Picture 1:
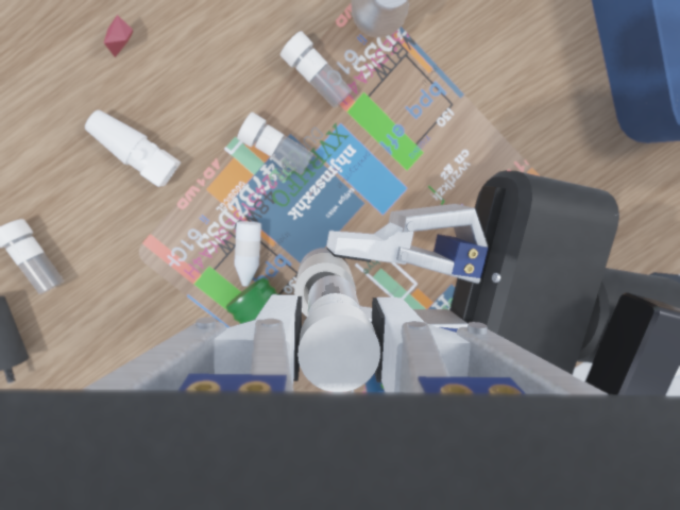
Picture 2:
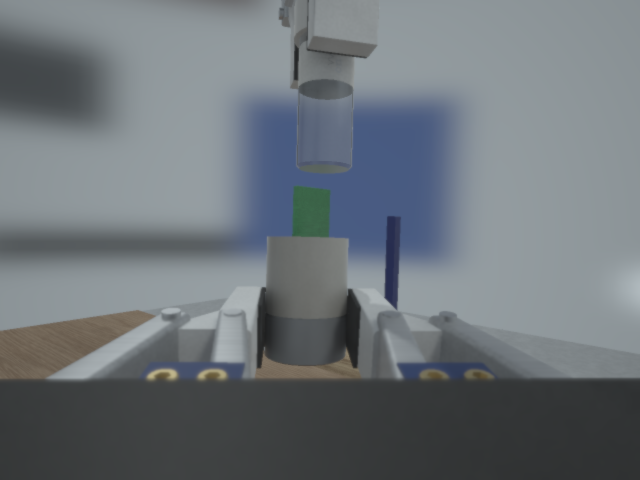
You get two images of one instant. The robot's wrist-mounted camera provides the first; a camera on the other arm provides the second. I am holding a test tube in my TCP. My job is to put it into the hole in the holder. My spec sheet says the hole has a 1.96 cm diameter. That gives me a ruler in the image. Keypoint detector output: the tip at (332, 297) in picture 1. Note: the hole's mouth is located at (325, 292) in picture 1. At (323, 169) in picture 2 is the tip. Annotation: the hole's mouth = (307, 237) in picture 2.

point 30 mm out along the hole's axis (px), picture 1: (326, 313)
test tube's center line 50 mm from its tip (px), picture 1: (338, 346)
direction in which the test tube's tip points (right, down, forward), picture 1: [-0.05, -0.19, 0.98]
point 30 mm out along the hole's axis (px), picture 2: (310, 150)
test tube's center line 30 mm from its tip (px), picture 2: (326, 81)
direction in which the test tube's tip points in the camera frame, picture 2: [-0.03, 1.00, -0.01]
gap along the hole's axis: 0.0234 m
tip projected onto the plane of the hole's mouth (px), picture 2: (322, 237)
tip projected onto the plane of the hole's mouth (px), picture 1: (330, 283)

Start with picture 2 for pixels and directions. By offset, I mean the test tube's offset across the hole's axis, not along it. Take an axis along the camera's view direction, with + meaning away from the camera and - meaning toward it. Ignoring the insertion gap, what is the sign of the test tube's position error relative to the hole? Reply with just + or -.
-

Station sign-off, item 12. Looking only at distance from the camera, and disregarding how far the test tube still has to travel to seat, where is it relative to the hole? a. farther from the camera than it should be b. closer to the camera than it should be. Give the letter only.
b

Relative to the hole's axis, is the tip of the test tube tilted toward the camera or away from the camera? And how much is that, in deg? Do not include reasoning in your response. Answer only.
0°

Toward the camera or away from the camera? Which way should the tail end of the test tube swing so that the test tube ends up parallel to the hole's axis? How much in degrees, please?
0°

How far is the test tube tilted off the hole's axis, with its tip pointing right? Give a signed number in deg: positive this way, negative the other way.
0

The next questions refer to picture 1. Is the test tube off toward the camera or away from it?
toward

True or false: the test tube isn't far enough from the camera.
True

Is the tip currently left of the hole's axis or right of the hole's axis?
right

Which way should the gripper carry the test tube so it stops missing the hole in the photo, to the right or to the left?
It should carry it to the left.
